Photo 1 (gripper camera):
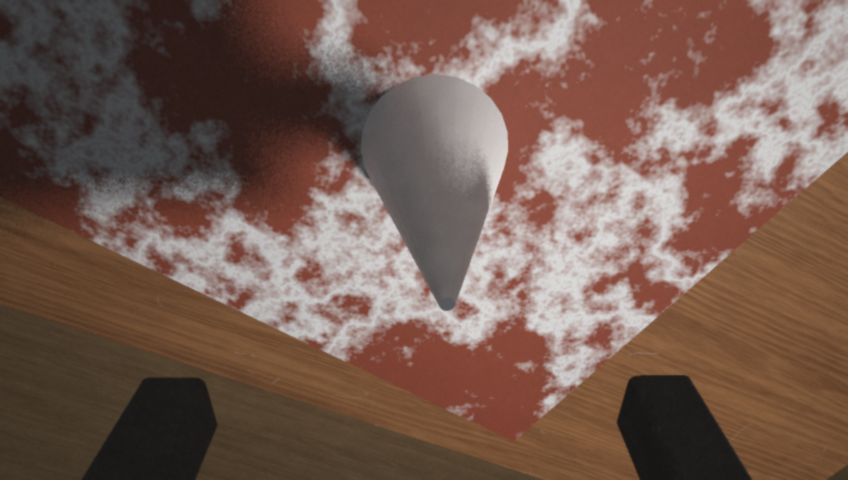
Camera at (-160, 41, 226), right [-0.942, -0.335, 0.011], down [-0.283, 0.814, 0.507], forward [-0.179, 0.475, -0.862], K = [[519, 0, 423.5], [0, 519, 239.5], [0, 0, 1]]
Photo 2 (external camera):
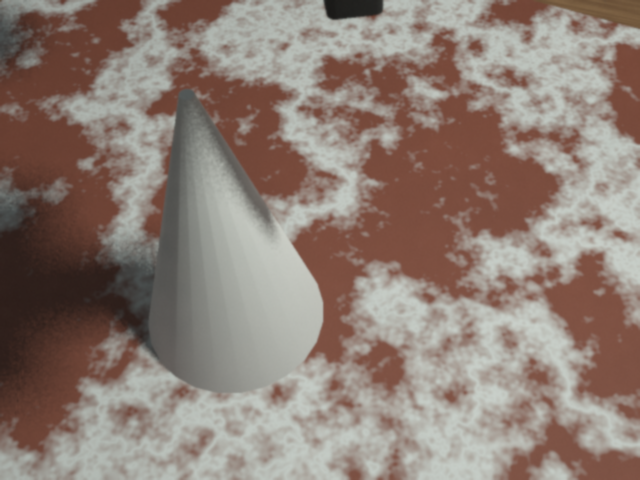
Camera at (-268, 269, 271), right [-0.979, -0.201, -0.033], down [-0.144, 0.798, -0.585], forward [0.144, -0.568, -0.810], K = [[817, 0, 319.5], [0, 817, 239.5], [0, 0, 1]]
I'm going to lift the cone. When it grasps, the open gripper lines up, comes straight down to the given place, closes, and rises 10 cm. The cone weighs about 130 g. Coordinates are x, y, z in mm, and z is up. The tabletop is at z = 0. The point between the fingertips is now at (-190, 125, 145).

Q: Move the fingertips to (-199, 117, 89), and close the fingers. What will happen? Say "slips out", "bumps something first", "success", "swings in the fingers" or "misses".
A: success
